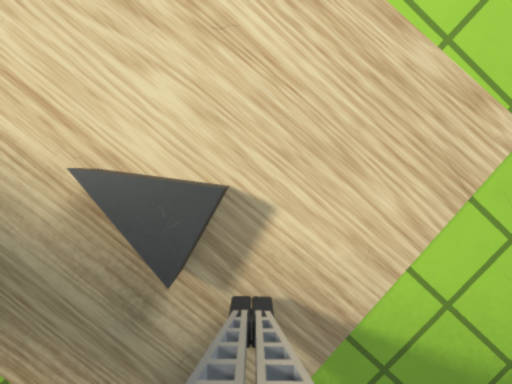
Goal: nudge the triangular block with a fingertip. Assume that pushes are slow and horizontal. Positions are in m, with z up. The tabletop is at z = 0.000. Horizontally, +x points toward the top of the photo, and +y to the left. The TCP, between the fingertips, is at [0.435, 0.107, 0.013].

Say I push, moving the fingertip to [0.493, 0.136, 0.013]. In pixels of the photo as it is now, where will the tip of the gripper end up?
[196, 201]

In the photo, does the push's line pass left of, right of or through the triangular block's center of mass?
Right of it

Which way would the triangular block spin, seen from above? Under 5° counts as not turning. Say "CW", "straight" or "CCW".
CCW
